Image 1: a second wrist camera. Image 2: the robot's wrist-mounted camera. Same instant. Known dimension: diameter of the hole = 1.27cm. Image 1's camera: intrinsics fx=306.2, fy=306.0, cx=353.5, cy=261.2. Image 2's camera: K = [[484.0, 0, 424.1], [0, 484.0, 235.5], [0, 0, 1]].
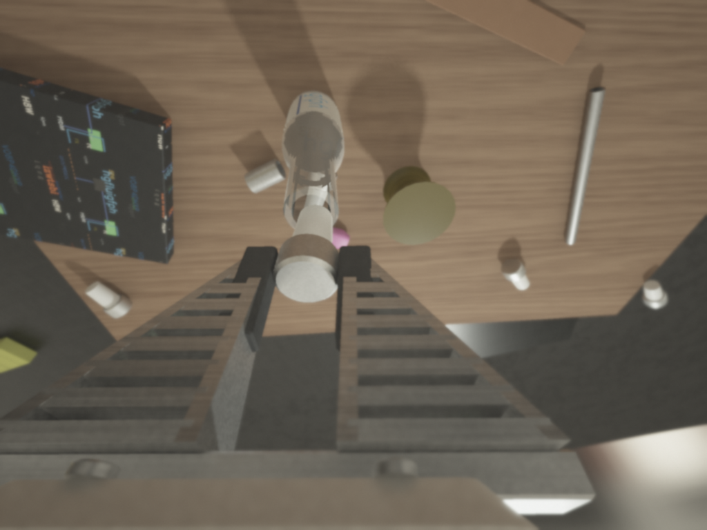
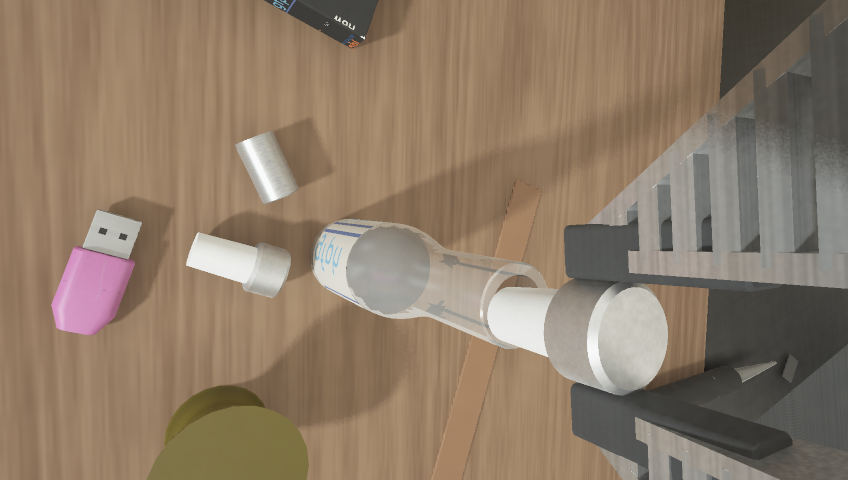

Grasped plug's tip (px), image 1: (315, 219)
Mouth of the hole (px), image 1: (311, 212)
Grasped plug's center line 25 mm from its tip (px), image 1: (307, 272)
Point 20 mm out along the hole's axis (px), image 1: (309, 251)
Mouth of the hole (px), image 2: (517, 305)
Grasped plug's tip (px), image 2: (509, 314)
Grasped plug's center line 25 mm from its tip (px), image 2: (611, 334)
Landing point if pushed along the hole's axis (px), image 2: (508, 313)
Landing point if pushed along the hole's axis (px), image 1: (315, 218)
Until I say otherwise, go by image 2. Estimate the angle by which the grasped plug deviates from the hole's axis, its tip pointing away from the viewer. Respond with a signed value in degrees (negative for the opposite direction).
2.5
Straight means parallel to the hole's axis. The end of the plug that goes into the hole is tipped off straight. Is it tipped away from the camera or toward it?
away
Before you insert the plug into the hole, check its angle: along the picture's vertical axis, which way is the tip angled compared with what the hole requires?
Down
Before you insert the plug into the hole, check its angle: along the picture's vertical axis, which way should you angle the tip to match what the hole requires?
Up
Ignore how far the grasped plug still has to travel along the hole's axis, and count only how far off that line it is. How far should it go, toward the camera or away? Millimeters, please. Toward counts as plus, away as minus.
-2 mm
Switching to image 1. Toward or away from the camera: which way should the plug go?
Toward the camera
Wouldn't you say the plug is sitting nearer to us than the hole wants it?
No
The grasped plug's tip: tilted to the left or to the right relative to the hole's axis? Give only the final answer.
Right
